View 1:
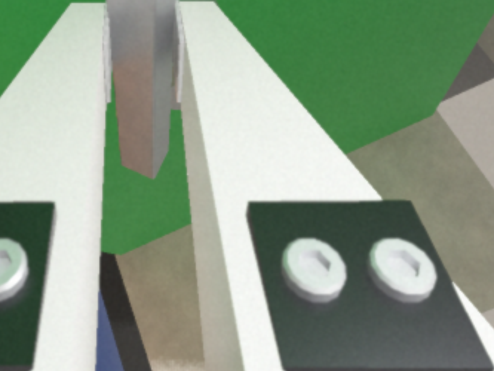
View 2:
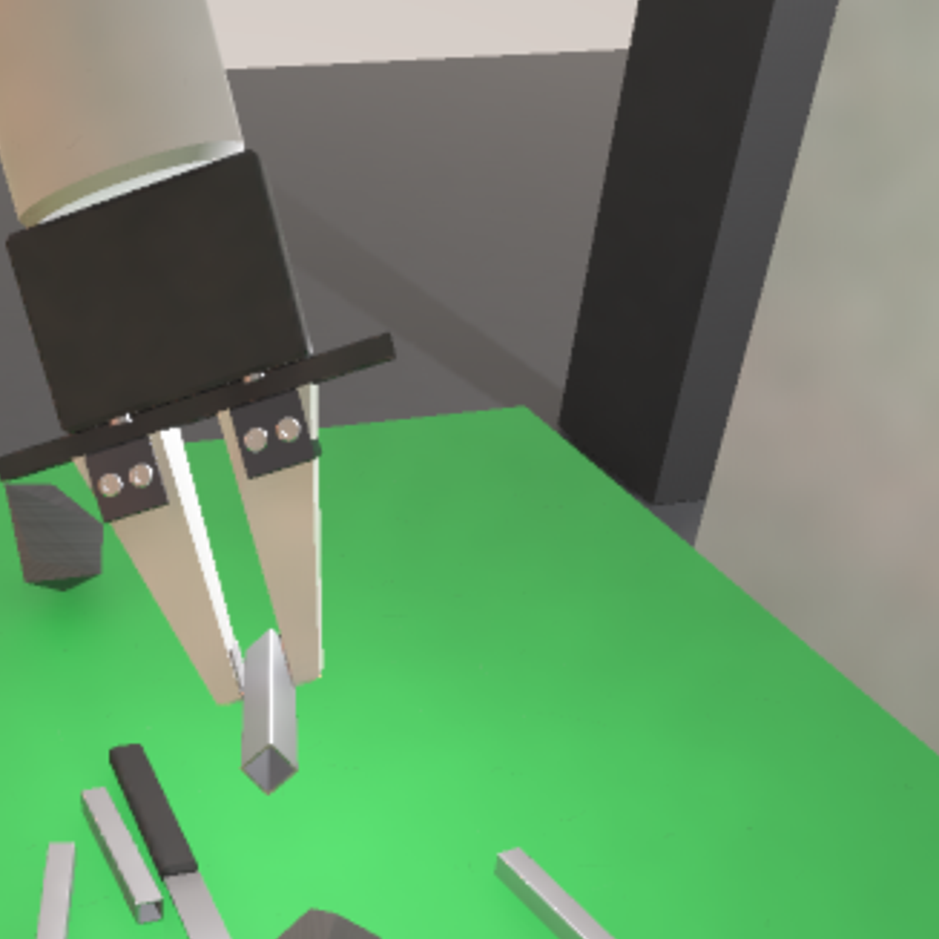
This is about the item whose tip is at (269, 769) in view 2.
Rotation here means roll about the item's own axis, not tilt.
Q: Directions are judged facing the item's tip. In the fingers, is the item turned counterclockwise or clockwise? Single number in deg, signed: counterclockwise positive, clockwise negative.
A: 26
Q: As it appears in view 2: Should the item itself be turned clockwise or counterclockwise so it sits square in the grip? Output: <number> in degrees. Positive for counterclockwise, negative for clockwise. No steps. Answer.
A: -26
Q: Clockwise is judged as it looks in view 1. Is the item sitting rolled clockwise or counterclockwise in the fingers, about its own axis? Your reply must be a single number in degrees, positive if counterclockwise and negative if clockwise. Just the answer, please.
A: -26
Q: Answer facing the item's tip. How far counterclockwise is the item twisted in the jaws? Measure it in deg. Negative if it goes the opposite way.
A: 26
